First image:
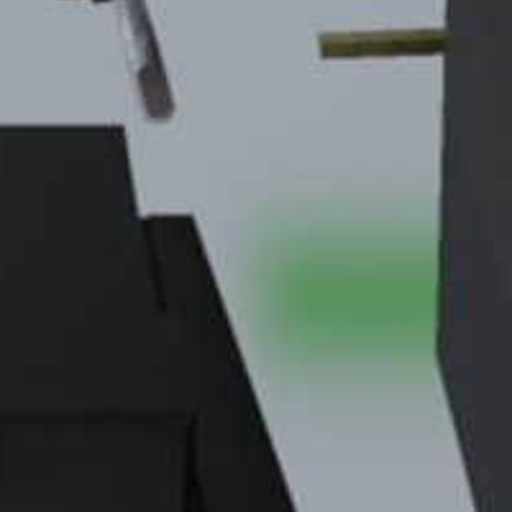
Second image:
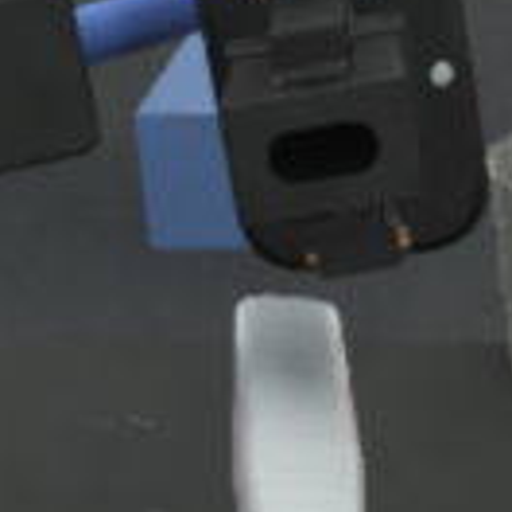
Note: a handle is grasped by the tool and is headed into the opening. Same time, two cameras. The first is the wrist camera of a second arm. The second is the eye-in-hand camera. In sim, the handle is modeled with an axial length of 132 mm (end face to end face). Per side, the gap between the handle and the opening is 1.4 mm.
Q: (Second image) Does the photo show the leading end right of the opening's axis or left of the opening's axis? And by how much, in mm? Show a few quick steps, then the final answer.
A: Leading end at (286, 307), opening at (323, 152)
Gap along the axis ≈ 21.5 mm
Pushed straight in, it lands at (290, 259)
Its miss has a component of 32.9 px left
Scale that way ≈ 7.2 px/mm
Offset = 32.9 / 7.2 = 4.6 mm
So: 4.6 mm left

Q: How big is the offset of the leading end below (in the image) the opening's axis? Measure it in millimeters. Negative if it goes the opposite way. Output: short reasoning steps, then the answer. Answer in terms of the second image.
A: Leading end at (286, 307), opening at (323, 152)
Gap along the axis ≈ 21.5 mm
Pushed straight in, it lands at (290, 259)
Its miss has a component of 107.1 px down in the image
Scale that way ≈ 7.02 px/mm
Offset = 107.1 / 7.02 = 15.3 mm
So: 15.3

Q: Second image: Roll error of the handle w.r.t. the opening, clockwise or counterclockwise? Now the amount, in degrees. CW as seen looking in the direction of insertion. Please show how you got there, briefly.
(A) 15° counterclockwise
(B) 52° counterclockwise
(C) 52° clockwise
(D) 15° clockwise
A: Across its leading end, its midline runs from (256, 305) to (315, 310)
Matched to the opening, that would run from (256, 313) to (315, 302)
So it's rolled about 15° clockwise
So: D

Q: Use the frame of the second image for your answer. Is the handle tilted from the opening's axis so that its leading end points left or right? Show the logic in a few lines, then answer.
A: Leading end at (286, 307)
50 mm back along its center line: (297, 465)
If it were straight, that would be at (270, 468)
The difference has a component of 27.7 px right
At about 10.17 px/mm, that's 27.7 / 10.17 = 2.7 mm
Its tail end leans asin(2.7 / 50) = 3° that way, so its leading end points left
So: left

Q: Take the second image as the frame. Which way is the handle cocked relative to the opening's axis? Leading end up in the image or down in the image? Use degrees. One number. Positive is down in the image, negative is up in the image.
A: 0

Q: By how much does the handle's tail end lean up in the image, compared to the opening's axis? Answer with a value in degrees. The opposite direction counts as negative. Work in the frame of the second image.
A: 0
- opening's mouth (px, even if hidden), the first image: (43, 227)
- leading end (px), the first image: (152, 91)
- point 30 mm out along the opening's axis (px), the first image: (43, 114)
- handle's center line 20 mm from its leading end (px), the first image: (140, 43)
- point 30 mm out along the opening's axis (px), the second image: (321, 208)
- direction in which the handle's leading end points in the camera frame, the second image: [-0.05, -0.26, 0.97]
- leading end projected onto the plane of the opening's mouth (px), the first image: (171, 170)

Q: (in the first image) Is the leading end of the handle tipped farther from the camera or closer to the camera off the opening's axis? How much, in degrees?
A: 3° closer

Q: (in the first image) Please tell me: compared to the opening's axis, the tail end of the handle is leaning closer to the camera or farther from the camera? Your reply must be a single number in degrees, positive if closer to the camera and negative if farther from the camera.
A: -3
